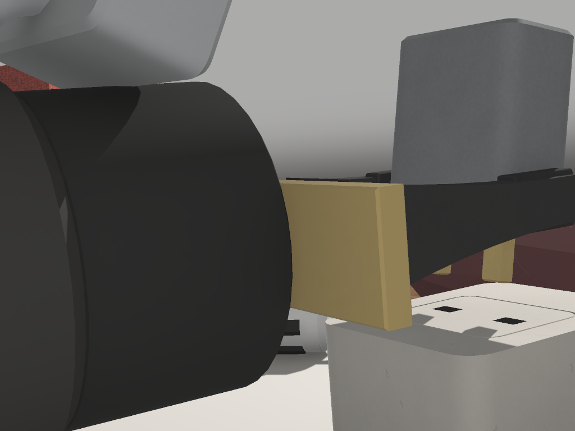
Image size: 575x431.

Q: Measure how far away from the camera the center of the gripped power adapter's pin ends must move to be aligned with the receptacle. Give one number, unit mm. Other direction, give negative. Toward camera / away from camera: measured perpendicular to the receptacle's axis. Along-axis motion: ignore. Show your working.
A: Tip at (465, 277), receptacle at (477, 314)
Gap along the axis ≈ 8.9 mm
Pushed straight in, it lands at (467, 311)
Its miss has a component of 3.3 px away from the camera
Scale that way ≈ 0.86 px/mm
Offset = 3.3 / 0.86 = 3.8 mm
=> -3.8
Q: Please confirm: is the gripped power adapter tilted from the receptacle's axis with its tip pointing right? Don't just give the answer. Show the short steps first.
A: Tip at (465, 277)
50 mm back along its center line: (480, 83)
If it were straight, that would be at (454, 81)
The difference has a component of 26.1 px right
At about 4.03 px/mm, that's 26.1 / 4.03 = 6.5 mm
Its top leans asin(6.5 / 50) = 7° that way, so its tip points left
=> No
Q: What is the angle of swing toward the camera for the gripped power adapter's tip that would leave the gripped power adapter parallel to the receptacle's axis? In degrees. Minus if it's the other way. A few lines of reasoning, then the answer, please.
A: If it were straight, the gripped power adapter would be seen about 79° from end-on
It's seen about 87° from end-on
Its top leans 87 - 79 = 8° away from the camera, so its tip points toward the camera
=> -8
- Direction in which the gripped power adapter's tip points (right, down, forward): [-0.07, 1.00, 0.00]
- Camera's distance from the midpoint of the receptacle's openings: 24.8 cm
